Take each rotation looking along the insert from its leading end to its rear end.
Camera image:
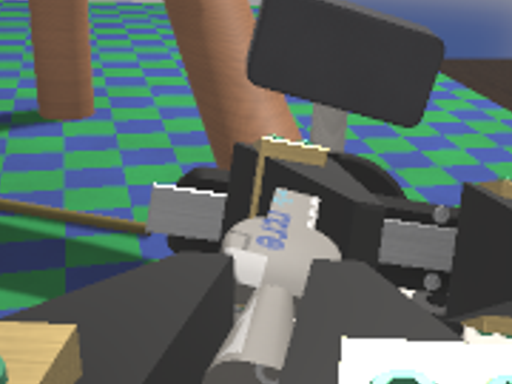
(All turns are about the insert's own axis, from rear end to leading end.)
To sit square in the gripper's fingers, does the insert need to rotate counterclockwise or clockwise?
Clockwise
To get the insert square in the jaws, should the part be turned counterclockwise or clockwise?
Clockwise
